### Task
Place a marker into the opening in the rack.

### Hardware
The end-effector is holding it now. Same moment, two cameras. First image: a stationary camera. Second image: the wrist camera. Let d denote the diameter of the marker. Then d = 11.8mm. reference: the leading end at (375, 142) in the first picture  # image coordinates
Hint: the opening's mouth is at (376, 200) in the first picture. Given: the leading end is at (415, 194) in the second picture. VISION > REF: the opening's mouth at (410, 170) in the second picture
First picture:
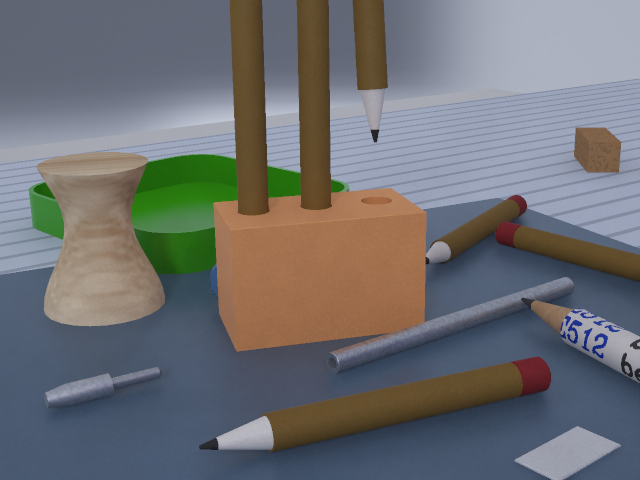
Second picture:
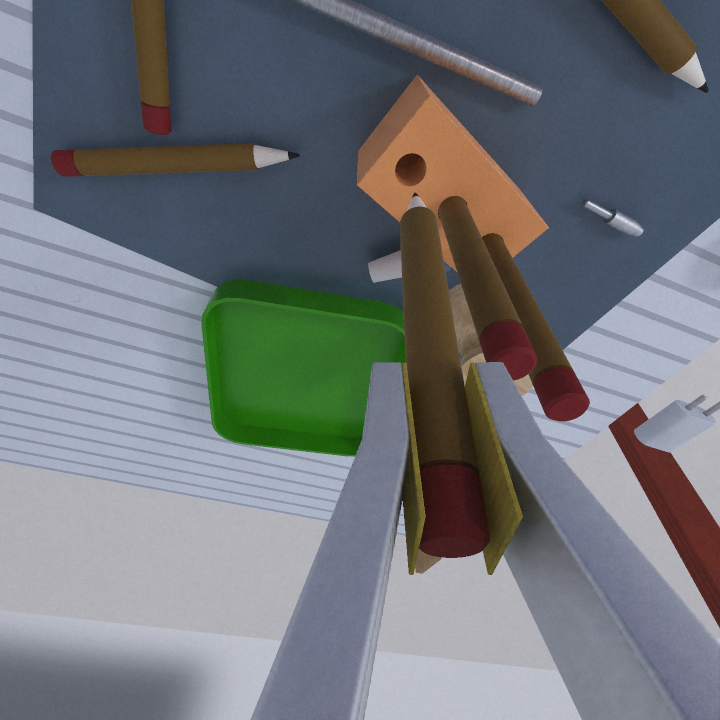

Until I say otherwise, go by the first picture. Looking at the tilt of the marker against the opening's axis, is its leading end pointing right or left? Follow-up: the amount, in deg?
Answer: 3.1° right

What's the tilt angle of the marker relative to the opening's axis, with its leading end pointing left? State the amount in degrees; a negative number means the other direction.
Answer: -3.1

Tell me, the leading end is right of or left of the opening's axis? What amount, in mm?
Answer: 0.5 mm left

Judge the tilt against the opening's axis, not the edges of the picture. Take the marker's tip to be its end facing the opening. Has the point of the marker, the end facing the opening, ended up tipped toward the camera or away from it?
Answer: Toward the camera

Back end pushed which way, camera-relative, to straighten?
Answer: Toward the camera.

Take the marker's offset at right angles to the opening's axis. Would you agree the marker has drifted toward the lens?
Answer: No

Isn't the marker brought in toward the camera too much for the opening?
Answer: No
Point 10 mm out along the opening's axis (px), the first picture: (376, 176)
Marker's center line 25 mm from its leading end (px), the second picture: (418, 230)
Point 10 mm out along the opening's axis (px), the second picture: (412, 178)
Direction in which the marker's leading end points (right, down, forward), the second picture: [0.04, -0.74, 0.67]
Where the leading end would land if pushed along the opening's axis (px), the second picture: (409, 172)
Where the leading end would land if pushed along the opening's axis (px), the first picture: (375, 200)

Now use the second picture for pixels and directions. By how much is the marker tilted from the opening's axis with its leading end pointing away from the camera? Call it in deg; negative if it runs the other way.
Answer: -4.0

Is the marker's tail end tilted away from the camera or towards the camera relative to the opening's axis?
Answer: Away

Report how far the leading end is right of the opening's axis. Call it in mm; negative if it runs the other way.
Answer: -0.5

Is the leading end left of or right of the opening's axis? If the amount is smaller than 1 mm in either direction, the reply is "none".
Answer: none
